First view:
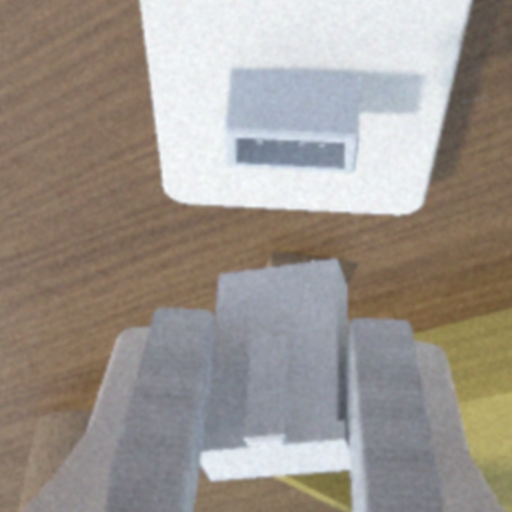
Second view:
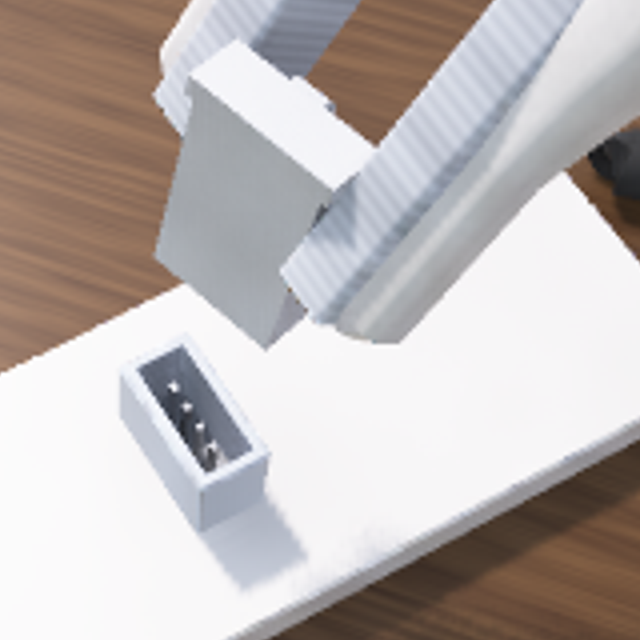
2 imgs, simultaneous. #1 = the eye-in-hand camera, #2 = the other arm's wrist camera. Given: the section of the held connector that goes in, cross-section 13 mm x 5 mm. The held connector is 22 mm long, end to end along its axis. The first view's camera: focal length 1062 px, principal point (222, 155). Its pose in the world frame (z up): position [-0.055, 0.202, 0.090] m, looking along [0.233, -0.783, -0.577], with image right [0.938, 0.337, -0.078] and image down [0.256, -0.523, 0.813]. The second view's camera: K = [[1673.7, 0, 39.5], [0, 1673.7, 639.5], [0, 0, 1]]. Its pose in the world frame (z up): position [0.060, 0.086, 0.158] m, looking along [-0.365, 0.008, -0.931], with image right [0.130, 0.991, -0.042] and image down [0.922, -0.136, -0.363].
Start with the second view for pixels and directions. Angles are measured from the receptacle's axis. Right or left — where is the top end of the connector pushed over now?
It is pushed over to the right.

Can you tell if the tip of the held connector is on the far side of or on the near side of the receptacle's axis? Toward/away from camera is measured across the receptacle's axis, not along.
Far side

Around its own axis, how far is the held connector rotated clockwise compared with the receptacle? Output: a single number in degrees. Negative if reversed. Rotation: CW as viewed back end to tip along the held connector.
-16.5

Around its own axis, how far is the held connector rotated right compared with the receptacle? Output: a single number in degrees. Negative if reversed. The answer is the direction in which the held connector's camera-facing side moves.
16.5

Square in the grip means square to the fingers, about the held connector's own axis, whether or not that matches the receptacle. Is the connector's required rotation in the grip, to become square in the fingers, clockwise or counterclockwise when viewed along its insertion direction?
Clockwise

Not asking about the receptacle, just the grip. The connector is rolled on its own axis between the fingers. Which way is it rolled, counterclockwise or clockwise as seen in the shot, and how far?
Counterclockwise, 16.5°

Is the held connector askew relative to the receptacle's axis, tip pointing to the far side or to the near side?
Near side

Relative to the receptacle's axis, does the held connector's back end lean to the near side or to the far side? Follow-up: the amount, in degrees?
Far side, 4.8°
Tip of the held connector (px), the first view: (283, 278)
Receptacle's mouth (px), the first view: (290, 153)
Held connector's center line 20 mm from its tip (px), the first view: (276, 446)
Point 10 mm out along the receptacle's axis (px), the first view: (286, 224)
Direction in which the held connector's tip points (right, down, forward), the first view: [0.07, -0.72, 0.69]
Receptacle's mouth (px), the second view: (194, 408)
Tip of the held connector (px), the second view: (227, 290)
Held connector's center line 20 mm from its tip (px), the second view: (279, 127)
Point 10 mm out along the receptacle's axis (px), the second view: (199, 354)
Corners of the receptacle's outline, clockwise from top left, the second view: (135, 368), (182, 344), (254, 449), (205, 475)
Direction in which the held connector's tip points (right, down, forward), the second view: [-0.10, 0.42, 0.90]
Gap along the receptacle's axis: 18 mm
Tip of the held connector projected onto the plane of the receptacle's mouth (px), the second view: (215, 397)
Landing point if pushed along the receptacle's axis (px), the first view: (290, 141)

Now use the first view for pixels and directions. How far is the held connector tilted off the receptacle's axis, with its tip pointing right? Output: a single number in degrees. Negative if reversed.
-0.3

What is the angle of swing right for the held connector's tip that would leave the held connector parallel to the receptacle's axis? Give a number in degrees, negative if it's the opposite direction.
0.3

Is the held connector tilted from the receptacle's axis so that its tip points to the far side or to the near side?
Far side

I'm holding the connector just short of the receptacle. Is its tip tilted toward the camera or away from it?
Away from the camera.
